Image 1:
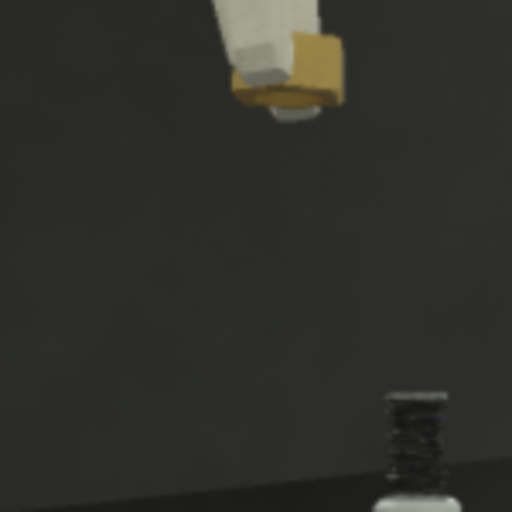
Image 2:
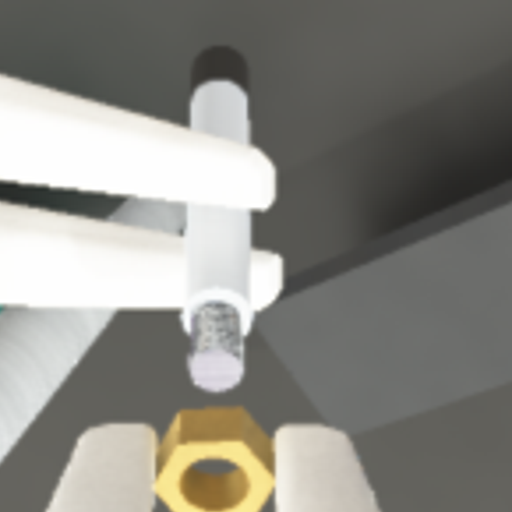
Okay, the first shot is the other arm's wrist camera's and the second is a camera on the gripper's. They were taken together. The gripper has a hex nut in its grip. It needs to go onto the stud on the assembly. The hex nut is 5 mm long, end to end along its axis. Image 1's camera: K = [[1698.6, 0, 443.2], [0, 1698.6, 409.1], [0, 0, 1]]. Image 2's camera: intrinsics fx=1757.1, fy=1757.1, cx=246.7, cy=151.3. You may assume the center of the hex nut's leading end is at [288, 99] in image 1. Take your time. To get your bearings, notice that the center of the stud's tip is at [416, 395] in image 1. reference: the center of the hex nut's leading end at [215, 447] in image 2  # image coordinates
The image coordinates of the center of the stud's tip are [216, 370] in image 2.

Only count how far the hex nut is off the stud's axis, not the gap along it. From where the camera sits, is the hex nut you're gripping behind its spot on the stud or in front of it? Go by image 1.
Behind
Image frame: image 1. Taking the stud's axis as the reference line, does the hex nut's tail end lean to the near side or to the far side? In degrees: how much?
1 deg to the near side
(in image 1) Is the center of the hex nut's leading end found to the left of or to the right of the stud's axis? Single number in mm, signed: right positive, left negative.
-11.3
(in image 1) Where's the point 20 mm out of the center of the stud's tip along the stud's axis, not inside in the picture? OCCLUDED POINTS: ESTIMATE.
[413, 175]
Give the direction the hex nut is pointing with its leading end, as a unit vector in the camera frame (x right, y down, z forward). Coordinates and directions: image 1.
[0.00, 1.00, -0.01]
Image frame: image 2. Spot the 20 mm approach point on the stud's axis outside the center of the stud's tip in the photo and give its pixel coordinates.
[215, 492]
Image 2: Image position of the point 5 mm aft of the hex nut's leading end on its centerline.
[214, 484]
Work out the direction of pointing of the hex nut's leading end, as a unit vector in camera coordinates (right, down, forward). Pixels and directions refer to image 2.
[0.01, -0.50, 0.86]
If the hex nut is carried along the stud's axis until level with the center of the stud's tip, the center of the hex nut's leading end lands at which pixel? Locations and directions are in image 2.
[217, 282]
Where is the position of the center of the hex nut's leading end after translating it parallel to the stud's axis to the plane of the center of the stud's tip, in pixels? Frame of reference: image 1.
[291, 396]
